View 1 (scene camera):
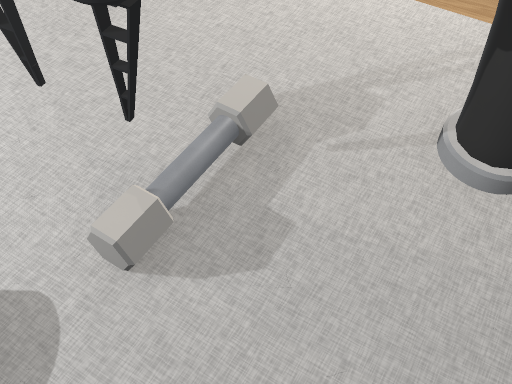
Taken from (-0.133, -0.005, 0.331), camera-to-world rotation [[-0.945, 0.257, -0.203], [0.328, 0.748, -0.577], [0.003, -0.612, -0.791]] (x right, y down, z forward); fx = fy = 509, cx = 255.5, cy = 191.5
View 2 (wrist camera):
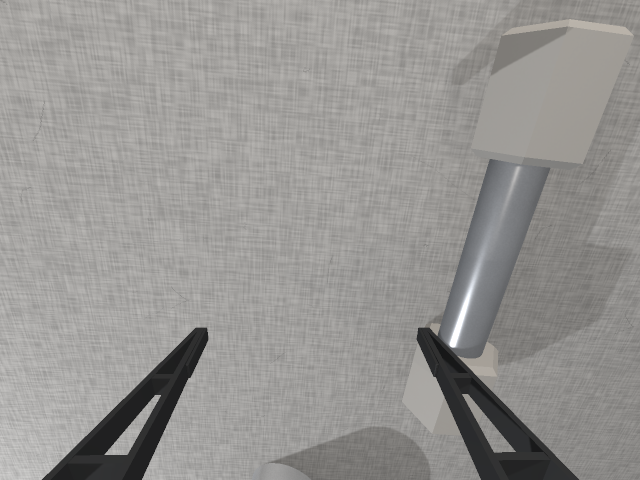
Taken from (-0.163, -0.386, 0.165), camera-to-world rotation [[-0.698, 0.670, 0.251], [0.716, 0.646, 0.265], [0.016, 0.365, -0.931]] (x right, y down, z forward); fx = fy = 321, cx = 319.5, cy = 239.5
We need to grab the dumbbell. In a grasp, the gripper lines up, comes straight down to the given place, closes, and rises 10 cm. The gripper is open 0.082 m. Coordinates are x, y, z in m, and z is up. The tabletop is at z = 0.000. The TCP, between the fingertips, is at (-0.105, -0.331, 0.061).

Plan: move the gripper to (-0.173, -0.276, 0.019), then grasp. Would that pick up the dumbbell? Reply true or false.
true
